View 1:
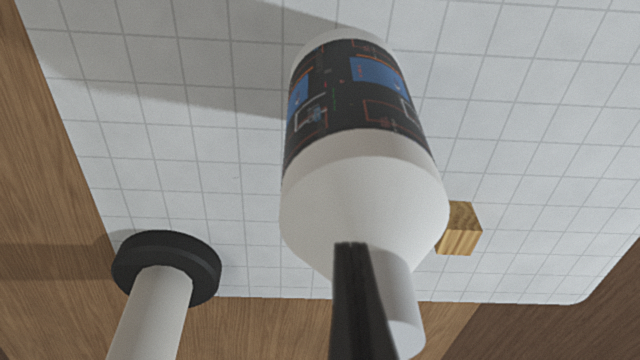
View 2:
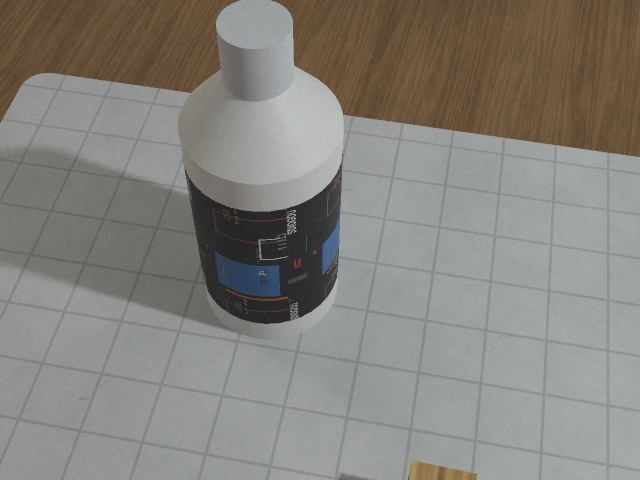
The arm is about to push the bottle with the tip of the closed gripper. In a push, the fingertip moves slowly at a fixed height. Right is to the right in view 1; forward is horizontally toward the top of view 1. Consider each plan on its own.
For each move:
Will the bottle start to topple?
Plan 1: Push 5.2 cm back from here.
Yes
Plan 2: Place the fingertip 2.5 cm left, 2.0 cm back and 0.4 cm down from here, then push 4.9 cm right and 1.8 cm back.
Yes
